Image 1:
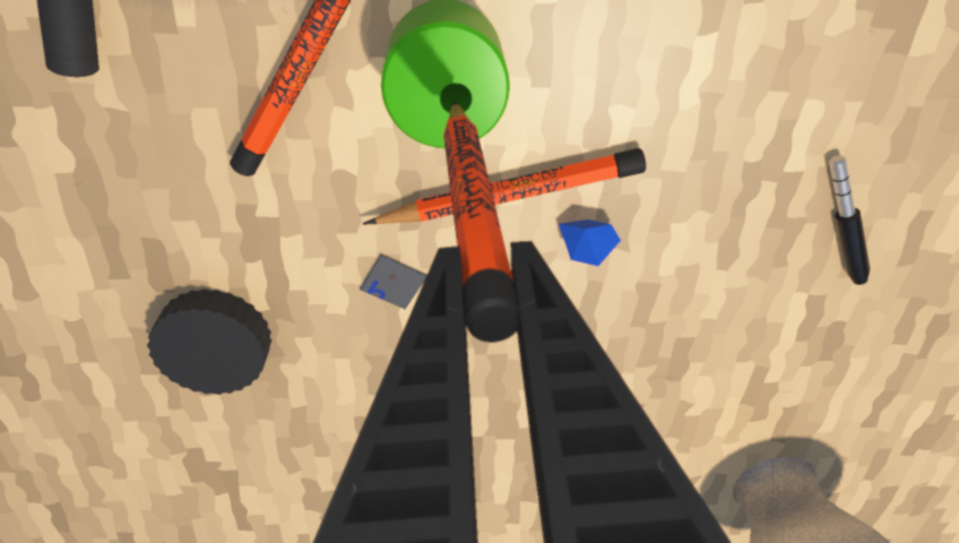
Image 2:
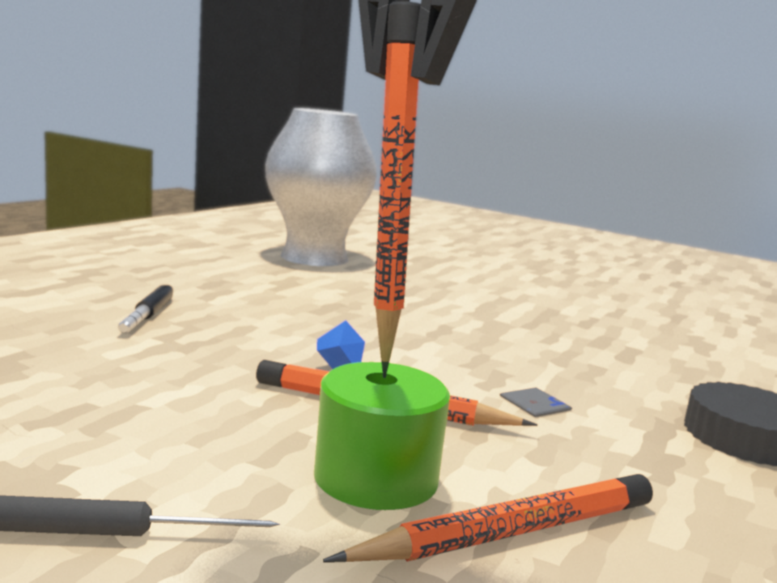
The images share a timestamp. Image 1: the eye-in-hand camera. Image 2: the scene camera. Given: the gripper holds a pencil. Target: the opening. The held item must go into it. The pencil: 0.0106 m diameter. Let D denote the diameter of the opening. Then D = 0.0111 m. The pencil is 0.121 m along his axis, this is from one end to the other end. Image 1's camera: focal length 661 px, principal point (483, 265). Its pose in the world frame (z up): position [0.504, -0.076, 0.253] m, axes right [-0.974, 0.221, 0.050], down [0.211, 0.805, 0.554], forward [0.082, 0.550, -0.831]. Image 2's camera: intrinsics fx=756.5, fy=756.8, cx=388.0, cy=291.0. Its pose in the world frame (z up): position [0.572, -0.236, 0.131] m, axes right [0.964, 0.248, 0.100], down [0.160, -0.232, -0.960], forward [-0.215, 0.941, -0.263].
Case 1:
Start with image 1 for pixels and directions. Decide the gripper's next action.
Swing the pencil's back end 3 deg left, pivoting on its leading end. Shift the pencil 1 mm toward the camera. Then push it straight in.
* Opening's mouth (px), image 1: (455, 98)
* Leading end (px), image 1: (454, 102)
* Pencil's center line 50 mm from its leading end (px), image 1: (466, 164)
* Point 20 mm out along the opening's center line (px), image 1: (456, 120)
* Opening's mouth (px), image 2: (381, 378)
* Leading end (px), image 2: (384, 377)
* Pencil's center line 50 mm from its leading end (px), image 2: (392, 233)
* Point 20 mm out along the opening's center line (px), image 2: (387, 323)
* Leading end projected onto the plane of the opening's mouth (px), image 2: (384, 377)
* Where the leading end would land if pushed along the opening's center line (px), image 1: (454, 102)
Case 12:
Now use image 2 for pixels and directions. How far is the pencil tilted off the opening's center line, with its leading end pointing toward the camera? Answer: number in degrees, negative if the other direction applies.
1
